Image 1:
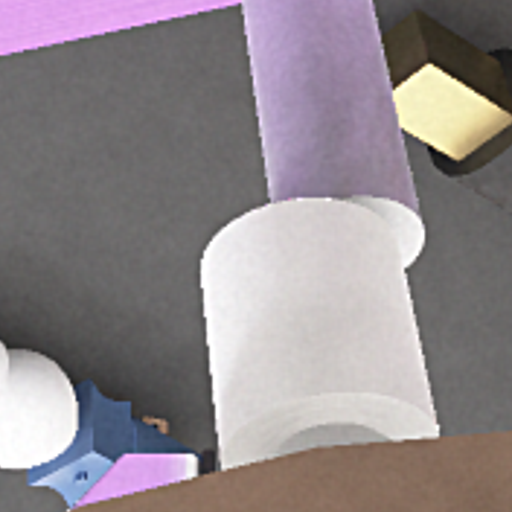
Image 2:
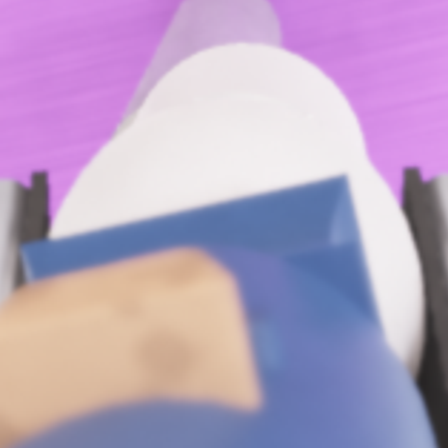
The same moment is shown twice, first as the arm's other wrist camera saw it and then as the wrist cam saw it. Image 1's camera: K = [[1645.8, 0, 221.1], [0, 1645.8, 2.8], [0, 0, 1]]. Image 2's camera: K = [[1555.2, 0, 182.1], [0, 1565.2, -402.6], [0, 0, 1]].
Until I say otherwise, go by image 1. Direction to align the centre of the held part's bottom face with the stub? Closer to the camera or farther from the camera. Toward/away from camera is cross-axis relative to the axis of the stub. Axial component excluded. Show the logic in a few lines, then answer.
Image 1: leading end at (300, 259), stub at (351, 244)
Image 2: leading end at (246, 165), stub at (186, 185)
Let g be the gap along the axis, d the offset away from image 1's camera, and s the offset to the right in image 1
s ≈ -4.5 mm
In image 1 it looks 0.5 mm out along the axis: 0.8 g + 0.6 d + 0.01 s = 0.5
In image 2 it looks -2.5 mm out along the axis: 0.24 g - 0.88 d + 0.41 s = -2.5
Solving: g = 0.1 mm, d = 0.8 mm
Answer: closer
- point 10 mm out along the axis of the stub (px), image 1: (369, 341)
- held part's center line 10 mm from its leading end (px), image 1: (315, 357)
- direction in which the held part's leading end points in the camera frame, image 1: [-0.09, -0.69, 0.72]
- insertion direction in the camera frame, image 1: [-0.09, -0.69, 0.72]
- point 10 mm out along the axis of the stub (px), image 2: (176, 223)
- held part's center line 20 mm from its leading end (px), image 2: (236, 246)
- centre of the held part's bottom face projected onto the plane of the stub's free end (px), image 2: (246, 165)
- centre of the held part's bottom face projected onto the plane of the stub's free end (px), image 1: (300, 258)
